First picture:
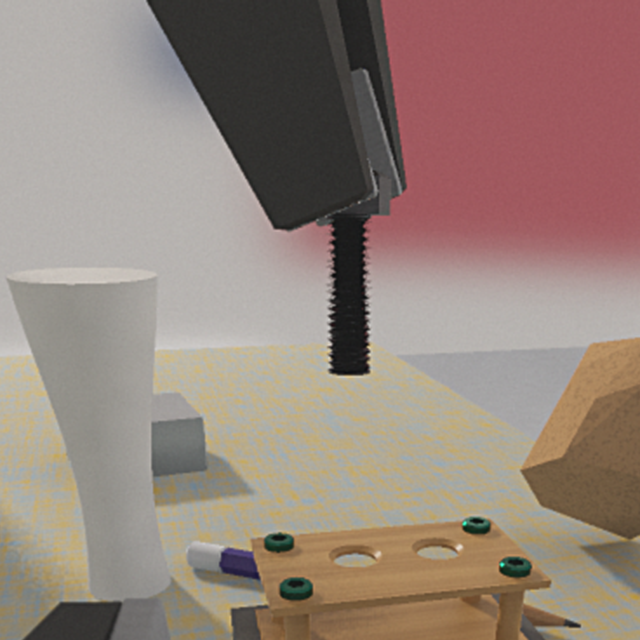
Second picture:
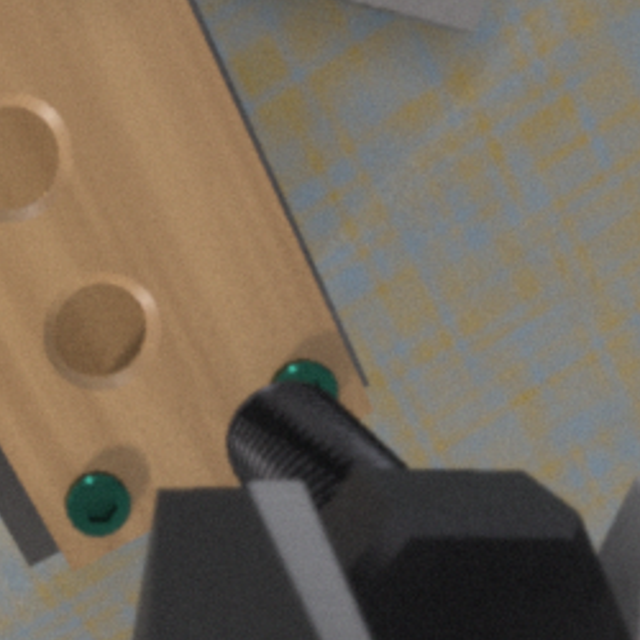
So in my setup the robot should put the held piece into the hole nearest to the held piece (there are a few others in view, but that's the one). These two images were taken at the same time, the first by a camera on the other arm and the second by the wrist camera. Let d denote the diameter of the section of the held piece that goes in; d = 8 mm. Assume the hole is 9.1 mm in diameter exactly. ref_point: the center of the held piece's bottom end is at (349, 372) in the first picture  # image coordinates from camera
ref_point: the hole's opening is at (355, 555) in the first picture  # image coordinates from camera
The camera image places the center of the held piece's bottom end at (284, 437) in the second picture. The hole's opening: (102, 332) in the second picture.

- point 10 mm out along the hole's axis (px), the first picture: (355, 510)
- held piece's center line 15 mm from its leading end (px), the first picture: (348, 282)
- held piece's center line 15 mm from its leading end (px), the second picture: (351, 518)
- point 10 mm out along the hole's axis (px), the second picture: (121, 354)
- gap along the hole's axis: 38.4 mm
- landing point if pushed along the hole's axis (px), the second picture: (158, 328)
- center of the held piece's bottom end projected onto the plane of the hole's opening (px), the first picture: (349, 566)
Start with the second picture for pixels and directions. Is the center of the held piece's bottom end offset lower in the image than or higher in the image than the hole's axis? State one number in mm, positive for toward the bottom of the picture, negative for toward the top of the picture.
-0.3
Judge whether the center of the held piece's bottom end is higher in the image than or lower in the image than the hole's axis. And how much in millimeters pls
0.3 mm higher
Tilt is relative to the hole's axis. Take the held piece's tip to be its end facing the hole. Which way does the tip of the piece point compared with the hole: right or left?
Right
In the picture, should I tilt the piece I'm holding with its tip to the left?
Yes
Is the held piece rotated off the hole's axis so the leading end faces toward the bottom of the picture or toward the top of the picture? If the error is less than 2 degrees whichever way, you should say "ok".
ok
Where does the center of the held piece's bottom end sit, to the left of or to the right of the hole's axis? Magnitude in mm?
5.3 mm right
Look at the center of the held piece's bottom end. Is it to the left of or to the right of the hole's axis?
right
